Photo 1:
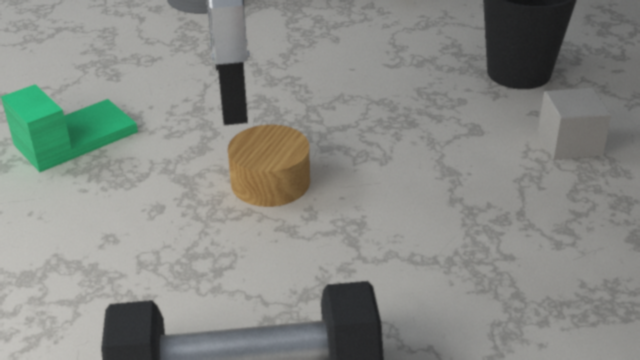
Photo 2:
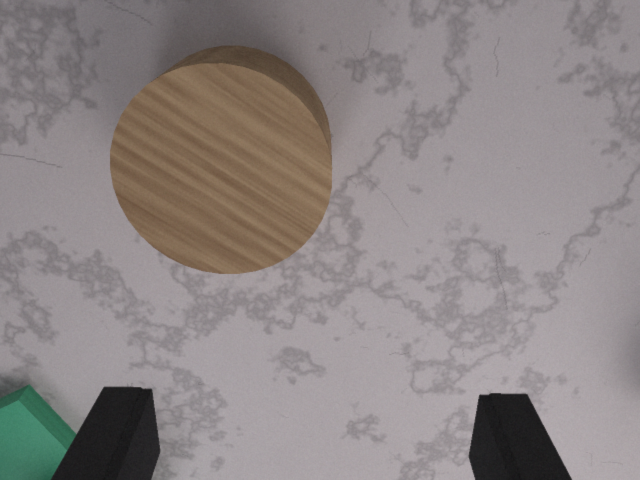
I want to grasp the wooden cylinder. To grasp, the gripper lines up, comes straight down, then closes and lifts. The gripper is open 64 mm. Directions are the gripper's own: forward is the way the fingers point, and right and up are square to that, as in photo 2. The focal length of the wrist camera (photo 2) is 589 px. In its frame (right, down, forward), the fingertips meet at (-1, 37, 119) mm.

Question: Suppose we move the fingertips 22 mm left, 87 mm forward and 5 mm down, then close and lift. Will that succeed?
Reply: No.
